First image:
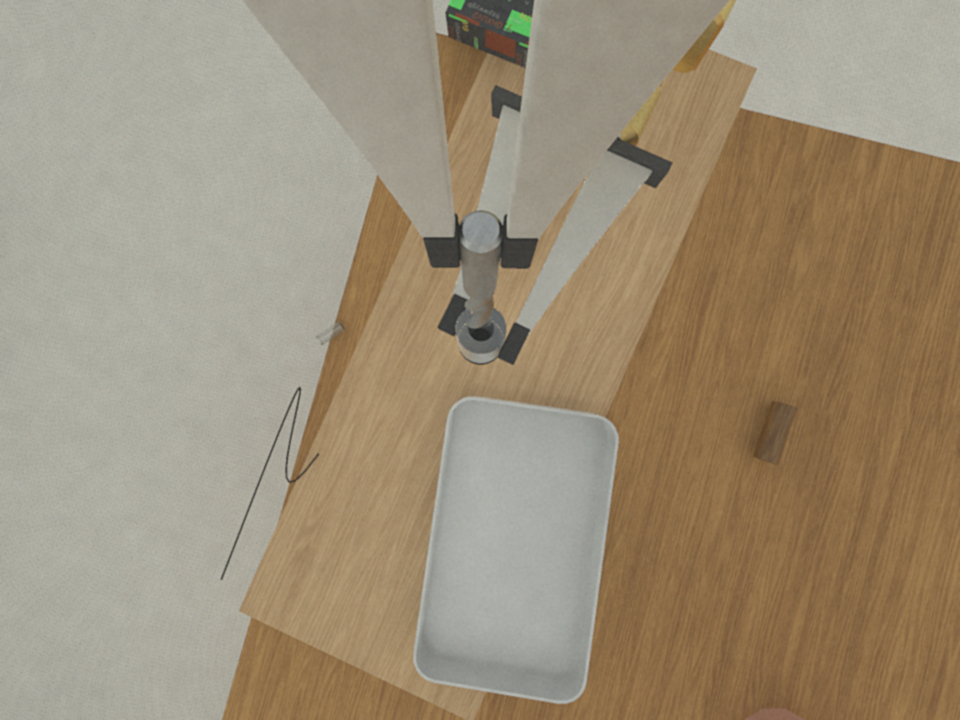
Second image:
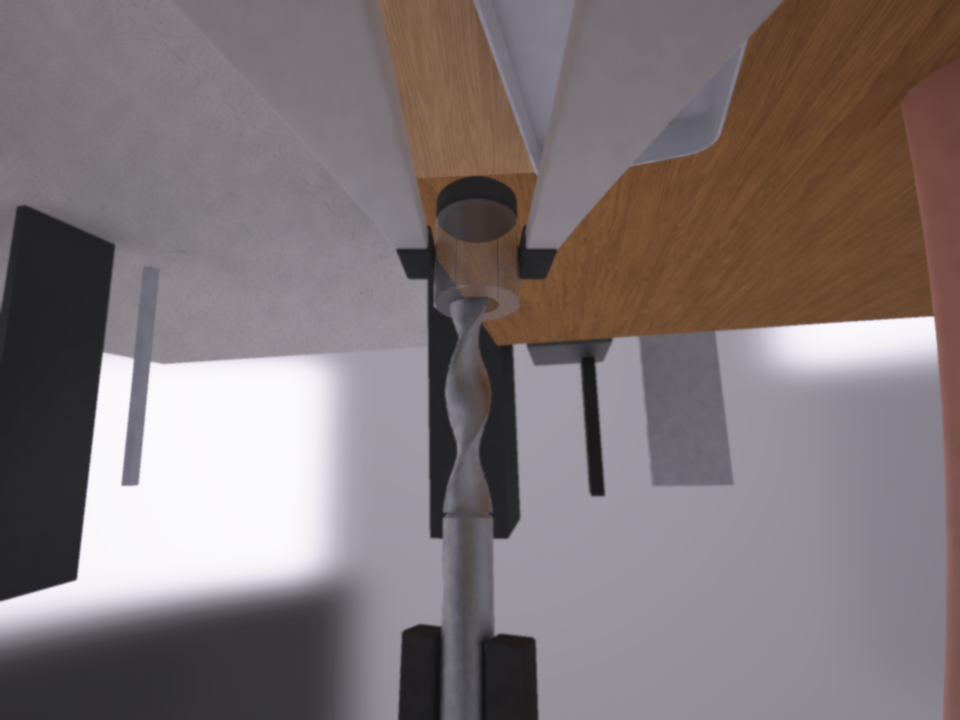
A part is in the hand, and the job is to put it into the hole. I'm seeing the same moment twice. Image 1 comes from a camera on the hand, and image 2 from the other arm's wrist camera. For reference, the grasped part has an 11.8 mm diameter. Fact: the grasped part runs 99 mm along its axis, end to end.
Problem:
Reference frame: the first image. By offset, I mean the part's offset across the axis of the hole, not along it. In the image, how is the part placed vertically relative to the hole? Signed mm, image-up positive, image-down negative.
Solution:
+3 mm
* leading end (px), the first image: [478, 322]
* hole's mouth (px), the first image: [481, 328]
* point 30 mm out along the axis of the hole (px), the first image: [481, 311]
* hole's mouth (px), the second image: [476, 305]
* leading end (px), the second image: [468, 302]
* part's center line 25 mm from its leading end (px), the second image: [468, 391]
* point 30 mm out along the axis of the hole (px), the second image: [476, 412]
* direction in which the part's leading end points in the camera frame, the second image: [0.00, -0.95, 0.30]
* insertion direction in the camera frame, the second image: [0.00, -0.95, 0.30]
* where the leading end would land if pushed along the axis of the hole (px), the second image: [468, 301]
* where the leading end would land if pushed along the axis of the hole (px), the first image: [478, 322]
